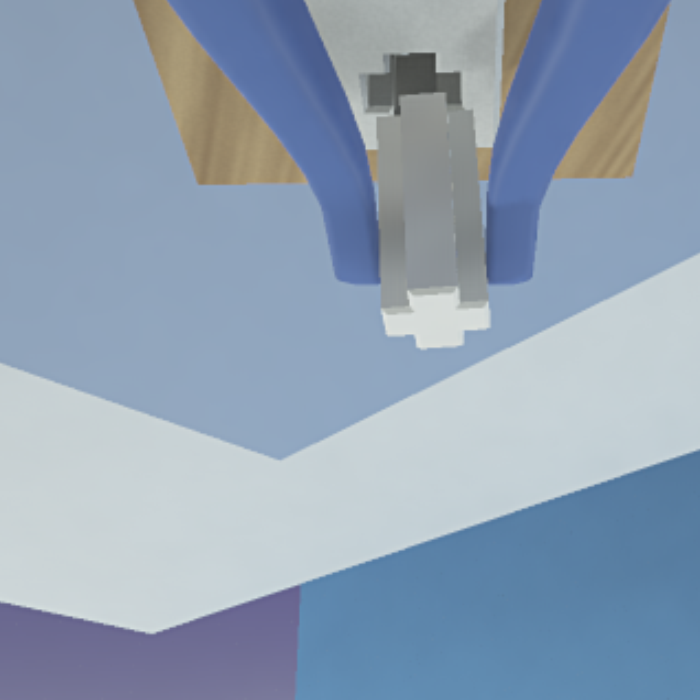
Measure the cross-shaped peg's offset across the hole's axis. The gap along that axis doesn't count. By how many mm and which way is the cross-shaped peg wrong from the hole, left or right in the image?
1.9 mm right
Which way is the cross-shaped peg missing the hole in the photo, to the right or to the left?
It's missing it to the right.
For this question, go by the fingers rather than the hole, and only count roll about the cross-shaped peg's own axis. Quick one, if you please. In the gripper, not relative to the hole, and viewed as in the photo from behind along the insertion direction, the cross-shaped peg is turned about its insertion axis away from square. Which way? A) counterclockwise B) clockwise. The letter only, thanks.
A
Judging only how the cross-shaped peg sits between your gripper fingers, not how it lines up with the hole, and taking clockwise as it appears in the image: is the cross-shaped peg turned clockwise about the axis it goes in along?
No
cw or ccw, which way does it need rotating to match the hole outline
cw
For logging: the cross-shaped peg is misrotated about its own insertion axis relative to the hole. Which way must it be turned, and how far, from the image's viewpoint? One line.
clockwise 3 degrees
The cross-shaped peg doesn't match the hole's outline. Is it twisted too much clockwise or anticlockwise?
anticlockwise
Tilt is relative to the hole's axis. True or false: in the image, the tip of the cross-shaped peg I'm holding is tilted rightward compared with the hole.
False
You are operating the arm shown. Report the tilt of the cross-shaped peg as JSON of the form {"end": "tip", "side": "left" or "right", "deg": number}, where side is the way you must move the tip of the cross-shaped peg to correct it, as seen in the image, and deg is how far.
{"end": "tip", "side": "right", "deg": 2}
